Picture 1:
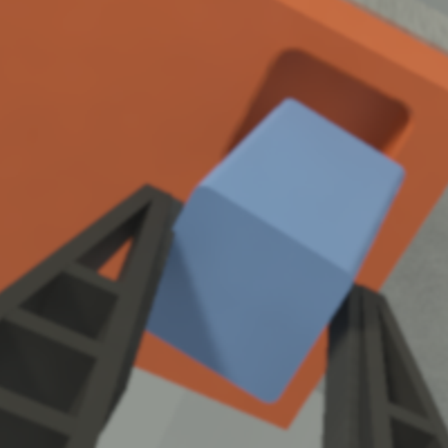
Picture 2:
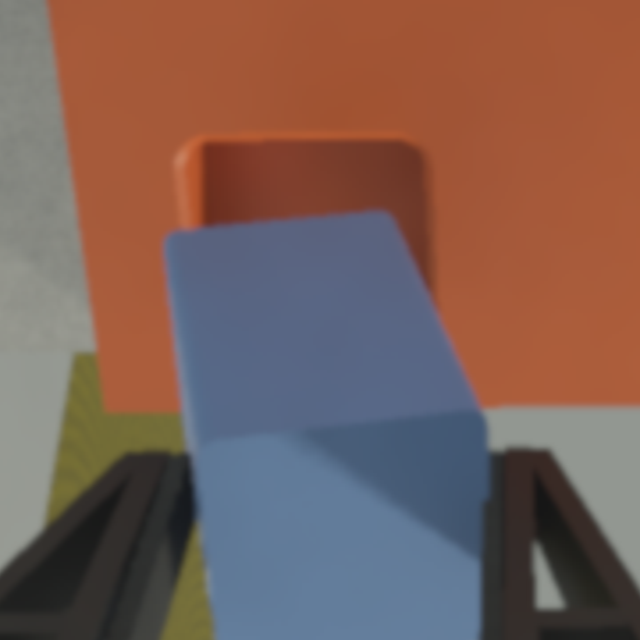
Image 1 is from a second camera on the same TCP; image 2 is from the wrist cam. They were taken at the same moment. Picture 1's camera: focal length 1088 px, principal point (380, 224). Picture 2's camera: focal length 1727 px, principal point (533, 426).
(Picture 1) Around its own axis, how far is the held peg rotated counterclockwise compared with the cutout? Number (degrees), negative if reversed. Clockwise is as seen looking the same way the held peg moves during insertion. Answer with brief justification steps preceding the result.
Across its leading end, its midline runs from (254, 153) to (373, 226)
Matched to the cutout, that would run from (254, 153) to (373, 226)
So it's rolled about 0°
Answer: 0

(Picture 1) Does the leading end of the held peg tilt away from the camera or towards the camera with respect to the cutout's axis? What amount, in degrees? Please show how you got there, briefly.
Leading end at (314, 189)
30 mm back along its center line: (265, 257)
If it were straight, that would be at (306, 282)
The difference has a component of 18.8 px towards the camera
At about 5.85 px/mm, that's 18.8 / 5.85 = 3.2 mm
Its tail end leans asin(3.2 / 30) = 6° that way, so its leading end points away from the camera
Answer: 6° away

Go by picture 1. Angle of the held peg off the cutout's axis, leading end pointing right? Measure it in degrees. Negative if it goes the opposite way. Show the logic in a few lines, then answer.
Leading end at (314, 189)
30 mm back along its center line: (265, 257)
If it were straight, that would be at (306, 282)
The difference has a component of 42.4 px left
At about 6.87 px/mm, that's 42.4 / 6.87 = 6.2 mm
Its tail end leans asin(6.2 / 30) = 12° that way, so its leading end points right
Answer: +12
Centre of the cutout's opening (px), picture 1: (316, 140)
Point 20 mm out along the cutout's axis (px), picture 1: (312, 188)
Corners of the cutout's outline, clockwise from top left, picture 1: (284, 45), (416, 113), (346, 227), (219, 166)
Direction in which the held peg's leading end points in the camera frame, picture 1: [0.18, -0.36, 0.92]
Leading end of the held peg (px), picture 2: (287, 325)
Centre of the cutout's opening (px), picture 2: (310, 254)
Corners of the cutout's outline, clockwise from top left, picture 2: (180, 143), (423, 140), (432, 358), (204, 361)
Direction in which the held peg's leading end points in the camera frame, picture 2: [-0.24, -0.48, 0.85]
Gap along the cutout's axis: 19.7 mm
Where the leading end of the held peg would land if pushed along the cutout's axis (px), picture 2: (307, 252)
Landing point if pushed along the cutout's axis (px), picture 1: (318, 142)
